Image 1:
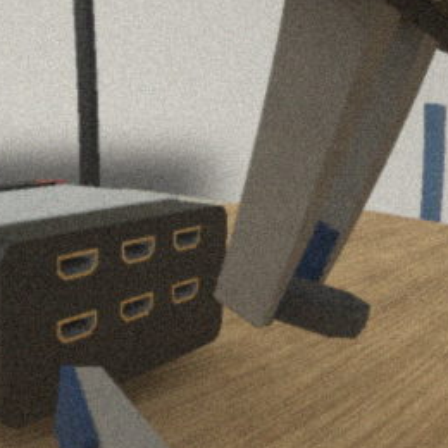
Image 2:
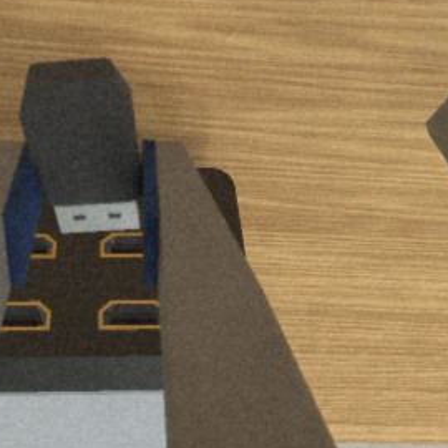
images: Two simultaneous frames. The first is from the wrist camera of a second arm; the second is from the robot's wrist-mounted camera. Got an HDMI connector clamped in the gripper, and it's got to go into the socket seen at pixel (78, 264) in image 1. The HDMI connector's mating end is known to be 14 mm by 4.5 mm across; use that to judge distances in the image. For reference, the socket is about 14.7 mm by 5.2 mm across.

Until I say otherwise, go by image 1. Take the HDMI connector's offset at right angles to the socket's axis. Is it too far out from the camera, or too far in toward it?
Too far out from the camera, 5 mm.
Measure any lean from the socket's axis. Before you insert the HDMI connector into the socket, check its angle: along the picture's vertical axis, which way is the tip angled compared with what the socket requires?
Up
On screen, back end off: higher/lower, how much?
Lower, 4°
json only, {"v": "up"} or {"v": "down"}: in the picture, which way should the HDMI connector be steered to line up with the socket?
{"v": "down"}
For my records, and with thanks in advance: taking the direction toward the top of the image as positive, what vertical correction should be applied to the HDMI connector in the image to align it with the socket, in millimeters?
-4 mm
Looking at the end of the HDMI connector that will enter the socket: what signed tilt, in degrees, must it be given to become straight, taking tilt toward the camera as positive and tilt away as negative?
-7°
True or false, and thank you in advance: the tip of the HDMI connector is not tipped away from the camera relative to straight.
True
